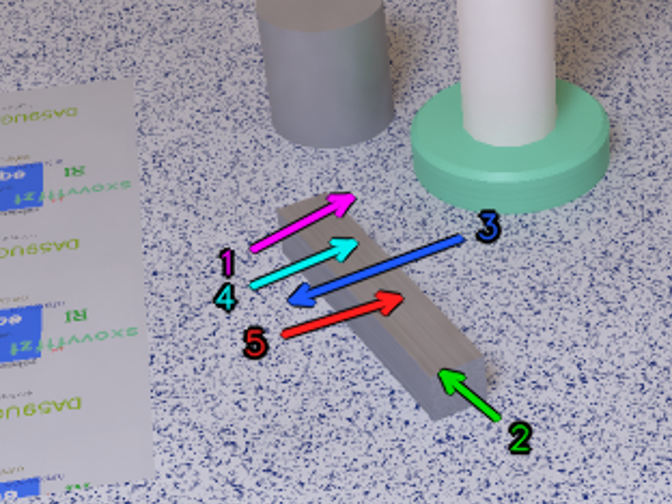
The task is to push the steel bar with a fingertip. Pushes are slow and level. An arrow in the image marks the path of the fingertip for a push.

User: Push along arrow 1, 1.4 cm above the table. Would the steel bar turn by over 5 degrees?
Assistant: Yes.
